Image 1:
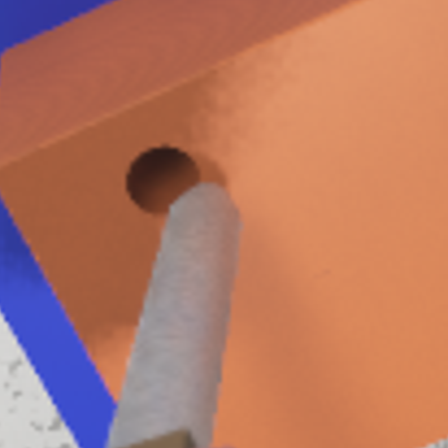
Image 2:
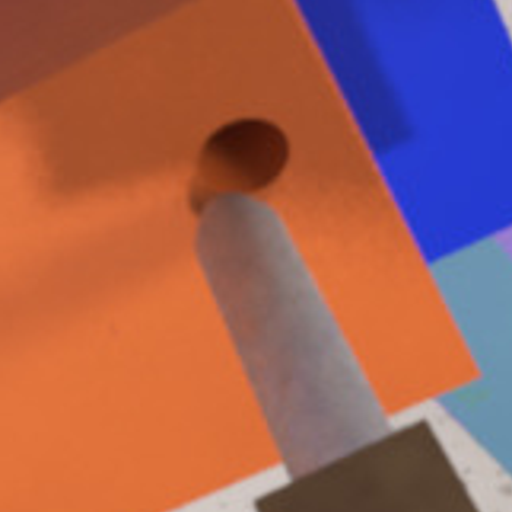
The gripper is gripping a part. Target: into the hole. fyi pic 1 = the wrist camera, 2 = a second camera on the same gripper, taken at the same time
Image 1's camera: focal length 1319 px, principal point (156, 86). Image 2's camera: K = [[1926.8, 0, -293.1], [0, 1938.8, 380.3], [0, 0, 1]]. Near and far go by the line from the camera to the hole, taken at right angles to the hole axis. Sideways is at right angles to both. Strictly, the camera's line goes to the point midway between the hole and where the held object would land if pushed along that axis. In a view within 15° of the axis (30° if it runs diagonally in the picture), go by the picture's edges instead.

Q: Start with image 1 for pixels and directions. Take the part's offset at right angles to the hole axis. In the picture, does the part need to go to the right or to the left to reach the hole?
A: It needs to go to the left.

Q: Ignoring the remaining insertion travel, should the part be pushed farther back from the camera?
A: No.

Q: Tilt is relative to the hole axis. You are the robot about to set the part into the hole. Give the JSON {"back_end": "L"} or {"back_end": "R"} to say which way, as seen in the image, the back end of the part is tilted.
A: {"back_end": "L"}
